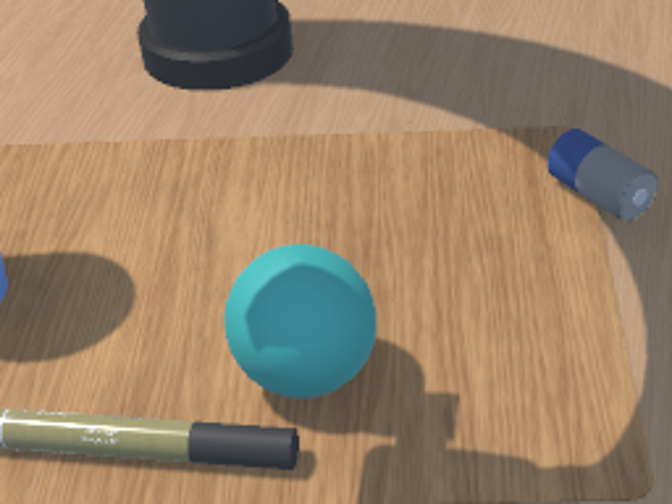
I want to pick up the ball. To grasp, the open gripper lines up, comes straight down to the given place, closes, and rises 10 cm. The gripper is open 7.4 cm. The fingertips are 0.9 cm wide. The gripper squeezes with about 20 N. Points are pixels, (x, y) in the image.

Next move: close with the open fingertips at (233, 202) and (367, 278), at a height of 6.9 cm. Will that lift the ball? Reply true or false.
false
